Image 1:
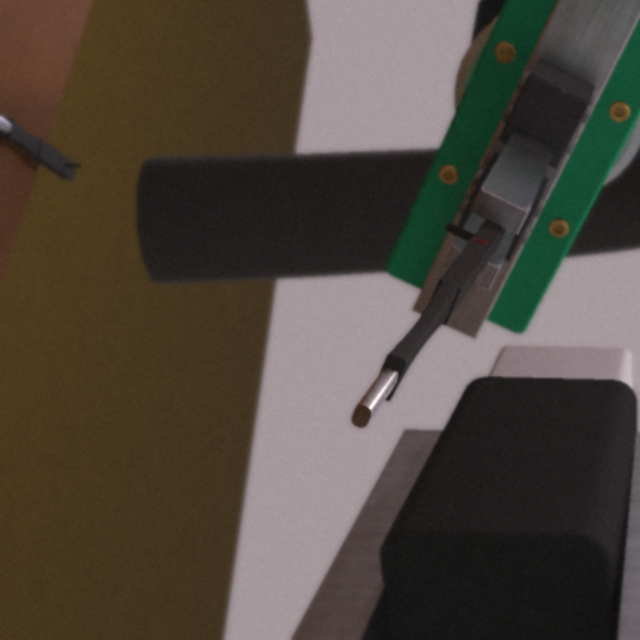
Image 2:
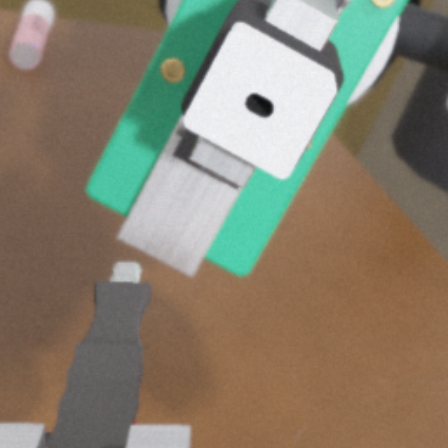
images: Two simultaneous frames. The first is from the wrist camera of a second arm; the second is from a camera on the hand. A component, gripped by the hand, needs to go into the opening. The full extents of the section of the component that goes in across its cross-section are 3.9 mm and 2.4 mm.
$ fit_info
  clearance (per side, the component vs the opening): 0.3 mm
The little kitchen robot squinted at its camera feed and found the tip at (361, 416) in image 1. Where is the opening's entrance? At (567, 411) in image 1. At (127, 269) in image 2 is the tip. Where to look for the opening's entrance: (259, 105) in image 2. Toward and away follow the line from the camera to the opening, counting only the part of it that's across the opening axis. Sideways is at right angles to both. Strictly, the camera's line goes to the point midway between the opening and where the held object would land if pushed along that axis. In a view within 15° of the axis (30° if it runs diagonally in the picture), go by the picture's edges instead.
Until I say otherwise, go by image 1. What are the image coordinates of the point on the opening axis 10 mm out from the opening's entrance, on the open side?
(578, 374)
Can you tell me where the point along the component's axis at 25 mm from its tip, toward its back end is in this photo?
(424, 327)
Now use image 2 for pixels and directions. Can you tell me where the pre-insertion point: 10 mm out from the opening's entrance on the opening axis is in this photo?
(257, 118)
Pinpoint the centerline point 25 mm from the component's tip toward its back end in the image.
(114, 333)
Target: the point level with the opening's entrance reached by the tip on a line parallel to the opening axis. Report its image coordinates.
(134, 254)
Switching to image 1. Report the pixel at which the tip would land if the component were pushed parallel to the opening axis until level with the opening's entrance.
(339, 446)
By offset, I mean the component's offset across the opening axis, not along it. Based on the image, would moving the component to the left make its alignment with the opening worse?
Yes
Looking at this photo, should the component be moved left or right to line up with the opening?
It should be moved right.
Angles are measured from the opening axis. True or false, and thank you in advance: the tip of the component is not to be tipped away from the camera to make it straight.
True
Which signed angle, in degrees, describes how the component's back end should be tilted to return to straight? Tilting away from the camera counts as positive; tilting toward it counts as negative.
+5°
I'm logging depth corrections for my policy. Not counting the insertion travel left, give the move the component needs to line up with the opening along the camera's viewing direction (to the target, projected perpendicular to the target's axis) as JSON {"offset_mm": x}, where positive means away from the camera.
{"offset_mm": -17.9}
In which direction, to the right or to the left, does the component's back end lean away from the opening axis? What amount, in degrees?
1° right
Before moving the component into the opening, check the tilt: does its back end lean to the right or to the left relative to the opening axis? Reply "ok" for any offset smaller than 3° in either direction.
ok
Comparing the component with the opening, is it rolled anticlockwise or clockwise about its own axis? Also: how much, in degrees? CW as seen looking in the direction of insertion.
26° anticlockwise
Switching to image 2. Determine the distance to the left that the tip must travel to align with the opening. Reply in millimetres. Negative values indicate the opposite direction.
-18.1
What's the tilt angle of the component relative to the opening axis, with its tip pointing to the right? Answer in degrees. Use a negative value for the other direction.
-5
